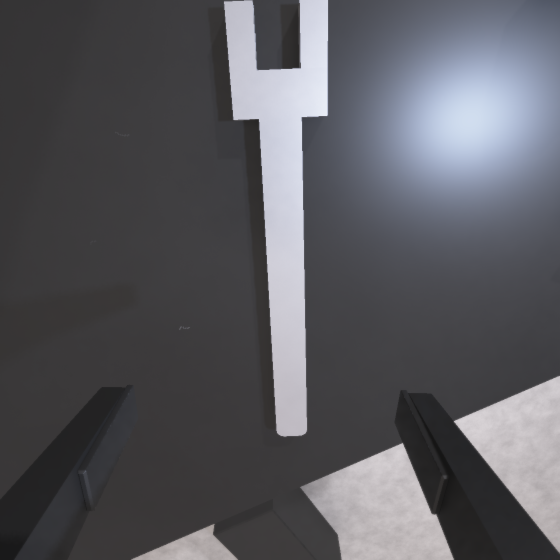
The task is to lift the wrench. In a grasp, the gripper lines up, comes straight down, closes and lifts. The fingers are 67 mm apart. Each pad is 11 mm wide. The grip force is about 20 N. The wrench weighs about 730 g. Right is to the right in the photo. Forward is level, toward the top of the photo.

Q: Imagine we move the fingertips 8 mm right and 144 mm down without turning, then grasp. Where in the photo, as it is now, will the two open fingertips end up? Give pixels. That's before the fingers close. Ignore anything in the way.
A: [230, 242] and [339, 245]

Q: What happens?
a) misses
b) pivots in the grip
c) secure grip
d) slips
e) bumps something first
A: c

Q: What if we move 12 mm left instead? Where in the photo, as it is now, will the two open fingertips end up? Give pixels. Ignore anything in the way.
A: [90, 401] and [351, 406]

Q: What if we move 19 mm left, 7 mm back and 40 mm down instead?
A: [124, 343] and [309, 347]

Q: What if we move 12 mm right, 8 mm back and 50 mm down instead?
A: [214, 329] and [385, 333]

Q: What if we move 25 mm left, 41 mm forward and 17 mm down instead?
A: [36, 226] and [299, 234]
